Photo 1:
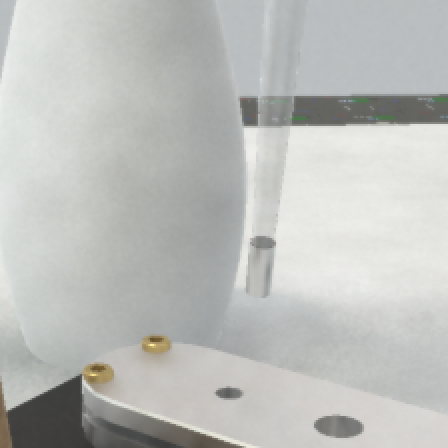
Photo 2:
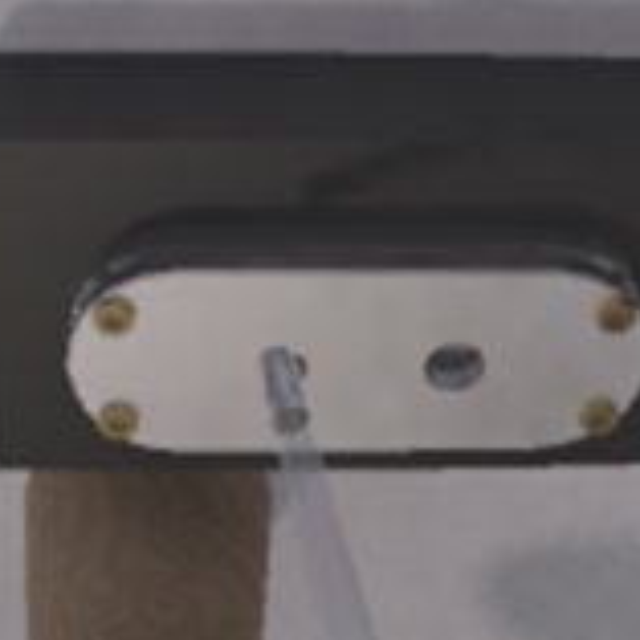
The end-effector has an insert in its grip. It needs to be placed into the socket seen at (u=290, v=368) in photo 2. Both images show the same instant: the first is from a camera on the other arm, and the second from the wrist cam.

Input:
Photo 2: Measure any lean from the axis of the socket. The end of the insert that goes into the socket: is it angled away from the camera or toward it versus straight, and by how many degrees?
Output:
Toward the camera, 8°
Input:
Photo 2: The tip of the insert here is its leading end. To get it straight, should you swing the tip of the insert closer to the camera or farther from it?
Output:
farther
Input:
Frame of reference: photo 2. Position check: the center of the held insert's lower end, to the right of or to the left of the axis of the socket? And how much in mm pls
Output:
left, 1.5 mm
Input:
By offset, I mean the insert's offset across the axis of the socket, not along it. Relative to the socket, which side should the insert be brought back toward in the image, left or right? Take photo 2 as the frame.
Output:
Right
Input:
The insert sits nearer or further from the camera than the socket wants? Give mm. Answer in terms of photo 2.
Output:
Nearer, 11.2 mm.
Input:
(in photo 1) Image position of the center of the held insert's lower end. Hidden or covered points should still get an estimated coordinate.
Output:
[258, 291]
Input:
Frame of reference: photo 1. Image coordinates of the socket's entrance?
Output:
[229, 393]
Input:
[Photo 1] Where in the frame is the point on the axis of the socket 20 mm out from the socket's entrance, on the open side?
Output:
[232, 267]
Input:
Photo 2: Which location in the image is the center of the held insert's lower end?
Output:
[275, 359]
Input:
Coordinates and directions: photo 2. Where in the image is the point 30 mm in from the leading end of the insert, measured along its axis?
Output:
[334, 589]
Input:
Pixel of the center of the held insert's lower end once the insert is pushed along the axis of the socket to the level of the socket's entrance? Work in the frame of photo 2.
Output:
[271, 288]
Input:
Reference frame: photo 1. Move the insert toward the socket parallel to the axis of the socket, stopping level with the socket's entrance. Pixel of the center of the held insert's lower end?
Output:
[255, 365]
